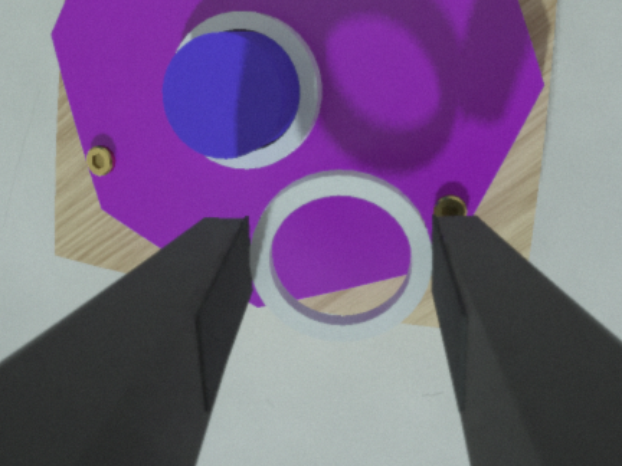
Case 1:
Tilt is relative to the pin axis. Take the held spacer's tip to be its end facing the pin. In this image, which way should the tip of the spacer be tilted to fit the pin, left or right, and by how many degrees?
Right, 9 degrees
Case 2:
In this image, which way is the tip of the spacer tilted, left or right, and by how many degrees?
Left, 9 degrees
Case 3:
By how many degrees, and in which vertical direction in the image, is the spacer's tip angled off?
3° up
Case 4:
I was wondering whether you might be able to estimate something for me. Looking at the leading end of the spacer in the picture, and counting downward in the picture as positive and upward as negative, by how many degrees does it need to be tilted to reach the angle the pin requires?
+3°
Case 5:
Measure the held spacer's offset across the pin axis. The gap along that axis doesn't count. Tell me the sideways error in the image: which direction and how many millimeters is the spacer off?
Right, 23.5 mm
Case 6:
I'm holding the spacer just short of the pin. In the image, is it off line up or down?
down
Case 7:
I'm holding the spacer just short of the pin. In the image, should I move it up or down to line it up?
up
